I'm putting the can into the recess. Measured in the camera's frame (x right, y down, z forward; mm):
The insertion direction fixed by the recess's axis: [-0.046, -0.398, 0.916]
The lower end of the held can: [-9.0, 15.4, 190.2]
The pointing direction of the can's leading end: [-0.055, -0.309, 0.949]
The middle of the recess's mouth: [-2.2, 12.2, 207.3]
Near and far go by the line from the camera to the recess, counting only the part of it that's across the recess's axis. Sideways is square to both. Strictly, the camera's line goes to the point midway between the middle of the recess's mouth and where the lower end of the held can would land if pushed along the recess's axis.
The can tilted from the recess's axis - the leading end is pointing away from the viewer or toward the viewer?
away
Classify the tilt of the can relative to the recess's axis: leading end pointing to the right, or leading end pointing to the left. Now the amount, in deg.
left, 1°
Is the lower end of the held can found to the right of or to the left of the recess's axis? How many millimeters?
left, 7.5 mm
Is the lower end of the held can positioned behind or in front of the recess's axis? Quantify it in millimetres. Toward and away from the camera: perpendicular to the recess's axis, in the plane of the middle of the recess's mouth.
in front, 4.0 mm
